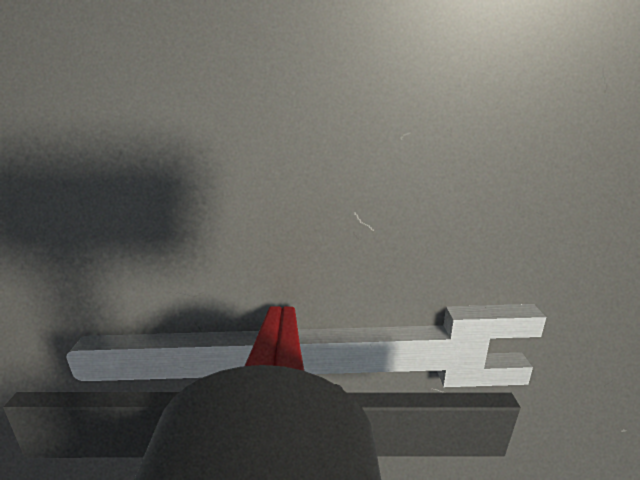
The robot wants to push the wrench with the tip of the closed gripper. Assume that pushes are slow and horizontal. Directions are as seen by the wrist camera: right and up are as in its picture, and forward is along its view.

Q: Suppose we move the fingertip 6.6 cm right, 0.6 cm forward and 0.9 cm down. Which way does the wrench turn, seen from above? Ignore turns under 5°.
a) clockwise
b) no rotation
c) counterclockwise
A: b

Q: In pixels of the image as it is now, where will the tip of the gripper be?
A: (443, 331)

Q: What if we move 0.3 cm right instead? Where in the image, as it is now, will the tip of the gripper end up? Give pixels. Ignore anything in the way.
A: (290, 311)

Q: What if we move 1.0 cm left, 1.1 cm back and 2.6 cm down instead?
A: (251, 387)

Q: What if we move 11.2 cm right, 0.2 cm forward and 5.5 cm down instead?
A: (560, 447)
